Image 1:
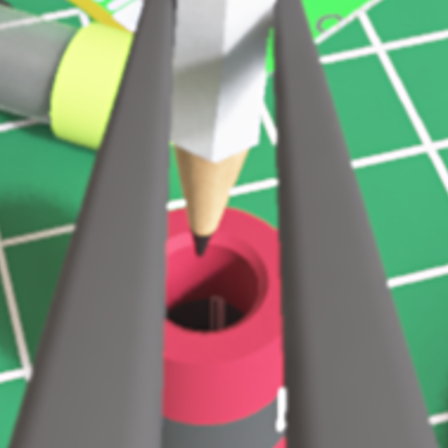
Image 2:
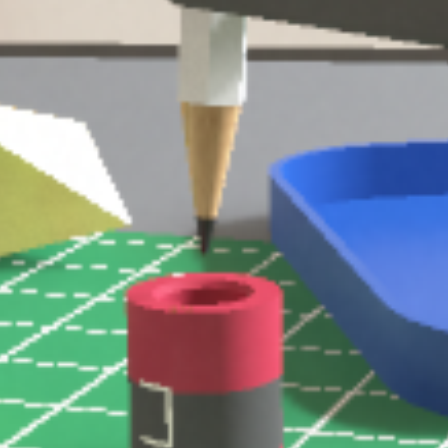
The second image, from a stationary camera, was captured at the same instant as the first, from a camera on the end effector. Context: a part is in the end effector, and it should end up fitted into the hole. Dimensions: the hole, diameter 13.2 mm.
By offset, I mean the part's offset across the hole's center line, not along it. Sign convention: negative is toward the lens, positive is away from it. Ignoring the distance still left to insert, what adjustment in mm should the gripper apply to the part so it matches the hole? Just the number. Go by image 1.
0.7
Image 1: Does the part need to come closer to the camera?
No.
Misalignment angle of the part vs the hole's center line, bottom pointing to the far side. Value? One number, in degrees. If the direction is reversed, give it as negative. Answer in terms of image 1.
1.6
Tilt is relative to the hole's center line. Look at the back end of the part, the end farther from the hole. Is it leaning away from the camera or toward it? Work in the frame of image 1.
Toward it
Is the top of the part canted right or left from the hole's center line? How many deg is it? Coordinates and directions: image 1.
3.7 degrees right
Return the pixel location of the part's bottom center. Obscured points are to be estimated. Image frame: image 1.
[199, 253]
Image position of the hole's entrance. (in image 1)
[204, 281]
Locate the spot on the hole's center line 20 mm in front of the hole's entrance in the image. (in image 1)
[203, 172]
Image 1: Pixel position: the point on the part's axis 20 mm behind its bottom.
[210, 143]
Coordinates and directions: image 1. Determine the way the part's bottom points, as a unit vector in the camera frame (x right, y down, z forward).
[-0.07, 0.72, 0.70]
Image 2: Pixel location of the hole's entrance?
[203, 291]
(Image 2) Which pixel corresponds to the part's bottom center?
[204, 253]
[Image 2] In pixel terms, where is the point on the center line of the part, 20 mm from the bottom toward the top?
[209, 123]
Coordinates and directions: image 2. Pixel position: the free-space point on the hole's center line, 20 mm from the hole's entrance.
[200, 164]
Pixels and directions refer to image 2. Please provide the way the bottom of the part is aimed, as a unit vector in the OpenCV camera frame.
[-0.05, 0.98, 0.19]
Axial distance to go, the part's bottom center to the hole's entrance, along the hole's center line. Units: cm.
0.63 cm
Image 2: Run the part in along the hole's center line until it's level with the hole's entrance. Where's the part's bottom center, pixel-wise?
[205, 293]
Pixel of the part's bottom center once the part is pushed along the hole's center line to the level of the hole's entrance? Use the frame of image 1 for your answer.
[200, 286]
